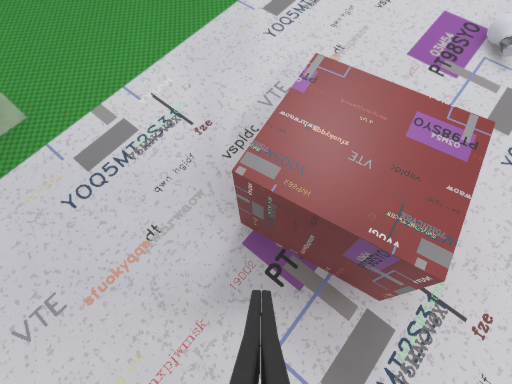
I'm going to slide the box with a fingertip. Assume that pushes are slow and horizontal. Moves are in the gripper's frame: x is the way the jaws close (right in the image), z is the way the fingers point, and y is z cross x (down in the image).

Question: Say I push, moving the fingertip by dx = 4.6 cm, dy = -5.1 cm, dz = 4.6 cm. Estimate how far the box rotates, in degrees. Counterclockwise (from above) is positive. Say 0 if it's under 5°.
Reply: 0

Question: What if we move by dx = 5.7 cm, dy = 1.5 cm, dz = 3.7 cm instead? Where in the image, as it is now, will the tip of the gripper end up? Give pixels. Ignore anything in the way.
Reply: (360, 292)
